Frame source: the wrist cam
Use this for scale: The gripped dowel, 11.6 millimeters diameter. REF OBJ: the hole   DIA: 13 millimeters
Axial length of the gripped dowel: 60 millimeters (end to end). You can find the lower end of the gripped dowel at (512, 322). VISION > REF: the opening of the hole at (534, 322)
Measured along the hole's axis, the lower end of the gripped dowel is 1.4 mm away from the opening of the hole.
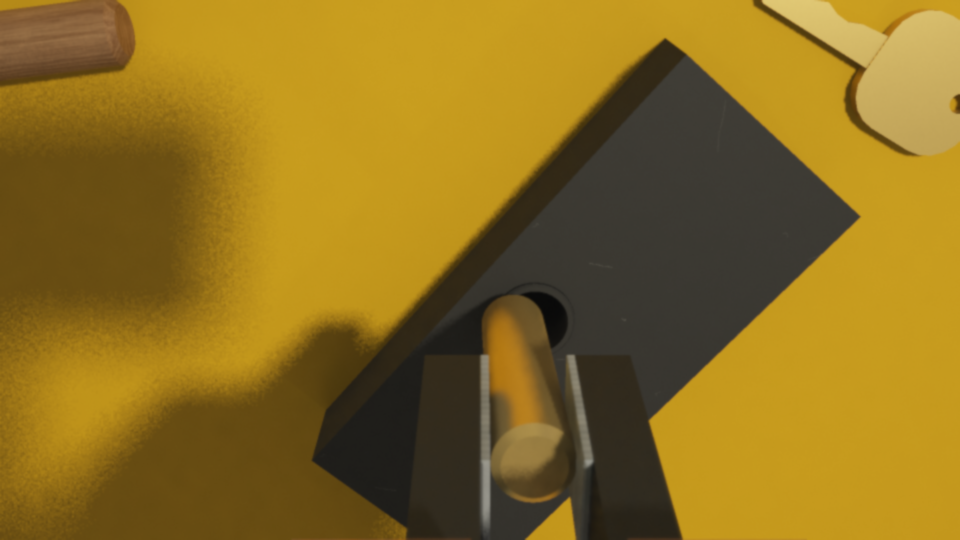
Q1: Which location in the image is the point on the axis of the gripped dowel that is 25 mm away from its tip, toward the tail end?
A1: (519, 370)
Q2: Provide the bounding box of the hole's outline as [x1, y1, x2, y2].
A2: [500, 291, 568, 353]
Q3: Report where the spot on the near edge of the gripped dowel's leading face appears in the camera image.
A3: (509, 299)
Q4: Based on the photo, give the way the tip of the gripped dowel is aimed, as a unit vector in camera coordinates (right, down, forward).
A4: [-0.02, -0.27, 0.96]
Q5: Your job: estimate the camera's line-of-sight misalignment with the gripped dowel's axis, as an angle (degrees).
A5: 18.9°
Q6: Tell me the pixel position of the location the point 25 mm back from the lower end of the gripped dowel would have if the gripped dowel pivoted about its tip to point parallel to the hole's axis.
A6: (517, 382)
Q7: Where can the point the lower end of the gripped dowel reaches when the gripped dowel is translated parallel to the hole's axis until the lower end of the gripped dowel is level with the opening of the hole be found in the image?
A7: (512, 319)
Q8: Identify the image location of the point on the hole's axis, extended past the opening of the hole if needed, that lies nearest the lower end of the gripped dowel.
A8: (534, 325)
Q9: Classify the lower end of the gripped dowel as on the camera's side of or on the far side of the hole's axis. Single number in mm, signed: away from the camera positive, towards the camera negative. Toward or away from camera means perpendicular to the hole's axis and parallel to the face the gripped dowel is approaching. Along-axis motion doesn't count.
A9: -1.3
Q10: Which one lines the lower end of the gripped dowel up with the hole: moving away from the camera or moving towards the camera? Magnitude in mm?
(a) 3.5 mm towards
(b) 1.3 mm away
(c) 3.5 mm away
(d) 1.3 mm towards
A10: b
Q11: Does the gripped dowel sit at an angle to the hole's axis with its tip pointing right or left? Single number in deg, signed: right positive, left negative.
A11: -1.2
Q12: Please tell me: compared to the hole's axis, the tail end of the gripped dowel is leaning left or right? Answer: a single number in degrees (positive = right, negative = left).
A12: 1.2
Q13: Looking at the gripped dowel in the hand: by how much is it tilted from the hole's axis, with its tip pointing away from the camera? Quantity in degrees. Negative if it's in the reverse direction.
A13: 4.8
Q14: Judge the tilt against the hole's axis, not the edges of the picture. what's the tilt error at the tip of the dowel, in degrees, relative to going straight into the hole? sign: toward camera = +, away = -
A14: -4.8°
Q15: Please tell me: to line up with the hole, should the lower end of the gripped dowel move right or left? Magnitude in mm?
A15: right, 4.1 mm
